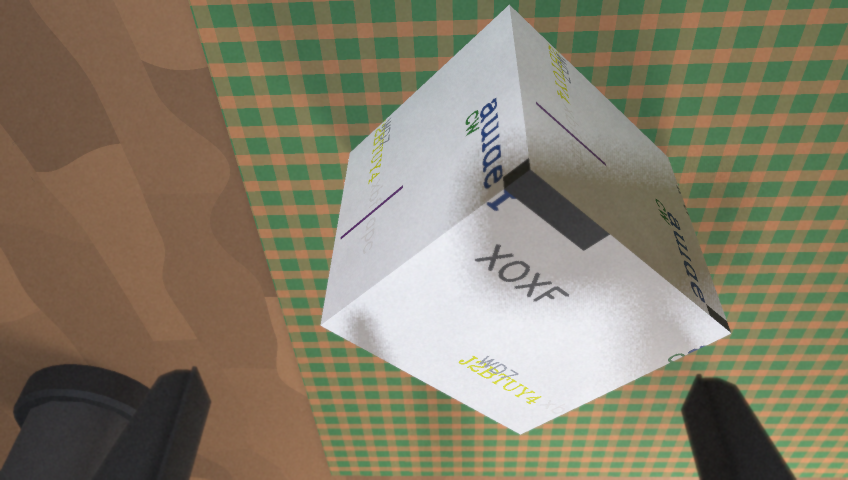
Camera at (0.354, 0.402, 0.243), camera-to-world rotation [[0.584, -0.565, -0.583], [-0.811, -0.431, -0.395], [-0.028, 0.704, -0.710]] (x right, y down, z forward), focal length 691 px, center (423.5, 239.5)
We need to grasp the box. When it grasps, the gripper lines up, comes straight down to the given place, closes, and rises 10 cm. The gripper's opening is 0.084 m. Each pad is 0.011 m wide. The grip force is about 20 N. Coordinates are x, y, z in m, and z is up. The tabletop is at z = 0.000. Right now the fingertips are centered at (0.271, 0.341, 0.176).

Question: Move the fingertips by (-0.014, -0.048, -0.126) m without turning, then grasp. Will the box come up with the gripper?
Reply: No

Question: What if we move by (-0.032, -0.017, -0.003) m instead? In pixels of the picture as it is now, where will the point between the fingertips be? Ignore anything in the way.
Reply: (416, 469)

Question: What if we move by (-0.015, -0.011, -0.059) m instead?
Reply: (445, 229)
